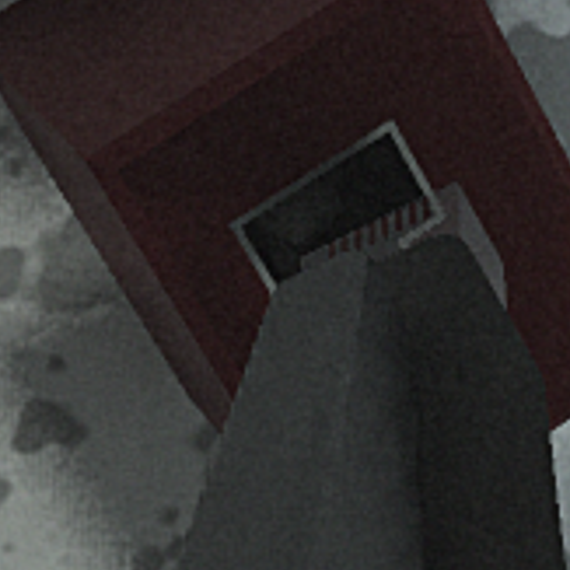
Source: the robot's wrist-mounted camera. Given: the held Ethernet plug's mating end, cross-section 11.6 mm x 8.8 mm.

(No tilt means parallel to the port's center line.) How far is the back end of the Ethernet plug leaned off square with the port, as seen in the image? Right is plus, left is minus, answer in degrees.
-18°
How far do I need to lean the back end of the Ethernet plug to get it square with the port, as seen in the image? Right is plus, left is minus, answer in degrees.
18°
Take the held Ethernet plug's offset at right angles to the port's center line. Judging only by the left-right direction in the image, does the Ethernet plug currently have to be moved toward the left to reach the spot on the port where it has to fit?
Yes
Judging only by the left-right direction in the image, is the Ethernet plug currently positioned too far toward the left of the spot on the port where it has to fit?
No
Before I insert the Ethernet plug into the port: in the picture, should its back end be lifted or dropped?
Lifted
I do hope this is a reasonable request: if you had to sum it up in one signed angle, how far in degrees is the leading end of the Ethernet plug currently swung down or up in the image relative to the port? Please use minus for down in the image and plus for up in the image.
+8°
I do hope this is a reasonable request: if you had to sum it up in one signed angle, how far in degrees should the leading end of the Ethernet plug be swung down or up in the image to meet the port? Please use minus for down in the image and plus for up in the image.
-8°
